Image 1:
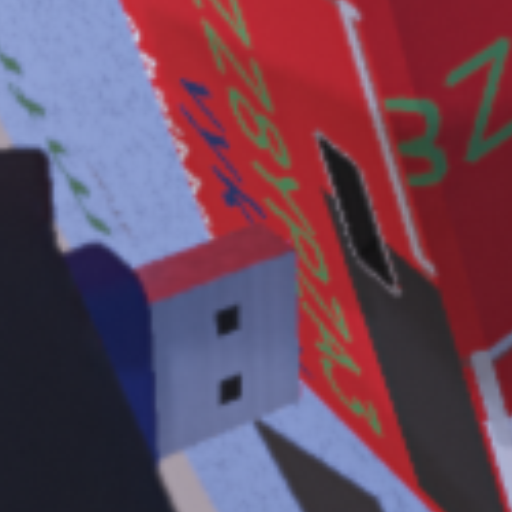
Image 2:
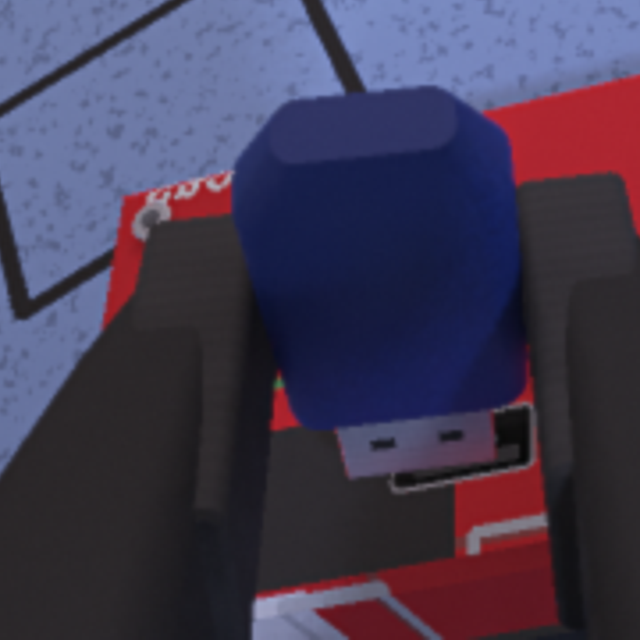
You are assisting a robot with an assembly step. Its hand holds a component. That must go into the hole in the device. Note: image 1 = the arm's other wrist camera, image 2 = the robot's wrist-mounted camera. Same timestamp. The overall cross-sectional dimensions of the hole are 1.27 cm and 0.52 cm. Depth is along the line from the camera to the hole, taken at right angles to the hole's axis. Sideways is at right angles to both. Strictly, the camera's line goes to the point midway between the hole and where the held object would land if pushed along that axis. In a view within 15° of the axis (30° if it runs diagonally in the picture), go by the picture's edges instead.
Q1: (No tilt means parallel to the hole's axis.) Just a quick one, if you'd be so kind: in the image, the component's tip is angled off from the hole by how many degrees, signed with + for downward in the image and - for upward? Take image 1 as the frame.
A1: +12°

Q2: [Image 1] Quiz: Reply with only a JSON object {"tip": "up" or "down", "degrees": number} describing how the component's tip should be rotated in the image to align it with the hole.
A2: {"tip": "up", "degrees": 12}

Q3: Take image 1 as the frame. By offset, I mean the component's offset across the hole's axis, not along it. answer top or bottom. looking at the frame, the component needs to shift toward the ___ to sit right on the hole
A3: top

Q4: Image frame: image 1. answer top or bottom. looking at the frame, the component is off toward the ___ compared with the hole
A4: bottom

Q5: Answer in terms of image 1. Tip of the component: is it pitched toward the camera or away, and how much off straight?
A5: Away, 14°

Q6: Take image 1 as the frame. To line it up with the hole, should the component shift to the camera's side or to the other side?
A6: the other side

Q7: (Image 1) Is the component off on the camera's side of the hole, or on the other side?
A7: the camera's side

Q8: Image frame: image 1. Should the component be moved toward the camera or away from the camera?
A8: away from the camera

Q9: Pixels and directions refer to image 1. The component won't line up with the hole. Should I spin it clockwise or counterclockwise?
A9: Spin it 4° clockwise.
